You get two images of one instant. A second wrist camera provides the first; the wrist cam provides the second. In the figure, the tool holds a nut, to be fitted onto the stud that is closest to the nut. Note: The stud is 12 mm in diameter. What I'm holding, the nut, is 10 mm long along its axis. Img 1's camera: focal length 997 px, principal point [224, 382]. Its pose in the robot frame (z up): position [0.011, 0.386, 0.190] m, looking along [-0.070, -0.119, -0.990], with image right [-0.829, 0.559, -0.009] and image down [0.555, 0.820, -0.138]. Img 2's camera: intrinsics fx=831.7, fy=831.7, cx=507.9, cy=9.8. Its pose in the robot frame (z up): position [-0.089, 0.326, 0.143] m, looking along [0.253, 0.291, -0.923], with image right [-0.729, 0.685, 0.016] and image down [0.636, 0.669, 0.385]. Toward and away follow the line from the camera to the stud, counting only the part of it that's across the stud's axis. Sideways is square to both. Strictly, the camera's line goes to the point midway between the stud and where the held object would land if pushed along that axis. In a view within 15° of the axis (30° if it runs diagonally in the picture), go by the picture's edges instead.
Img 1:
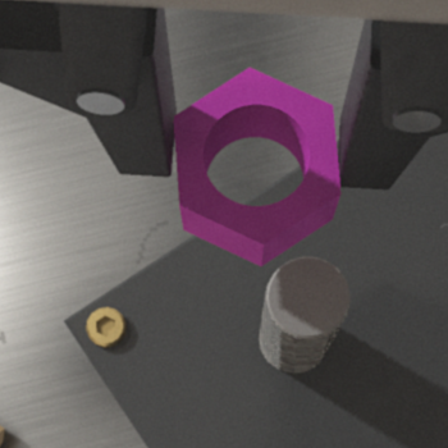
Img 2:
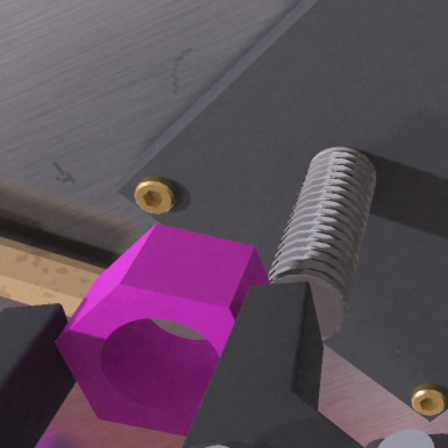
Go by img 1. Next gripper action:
Move the nut 0.0096 m to the right and 0.0111 m toward the viewer. Then push it straight on.
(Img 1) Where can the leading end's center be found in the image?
[254, 184]
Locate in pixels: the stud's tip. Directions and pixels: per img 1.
[308, 296]
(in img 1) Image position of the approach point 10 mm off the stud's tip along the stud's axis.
[314, 279]
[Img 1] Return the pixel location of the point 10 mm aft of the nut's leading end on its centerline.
[256, 155]
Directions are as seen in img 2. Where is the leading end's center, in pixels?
[193, 298]
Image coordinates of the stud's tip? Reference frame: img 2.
[301, 312]
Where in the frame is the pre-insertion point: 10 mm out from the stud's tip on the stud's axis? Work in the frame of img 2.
[284, 370]
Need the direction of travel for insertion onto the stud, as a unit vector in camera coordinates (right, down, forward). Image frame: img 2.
[-0.02, -0.39, 0.92]
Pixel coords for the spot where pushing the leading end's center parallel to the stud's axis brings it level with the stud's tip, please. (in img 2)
[219, 244]
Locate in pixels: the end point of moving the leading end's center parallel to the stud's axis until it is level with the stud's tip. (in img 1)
[253, 207]
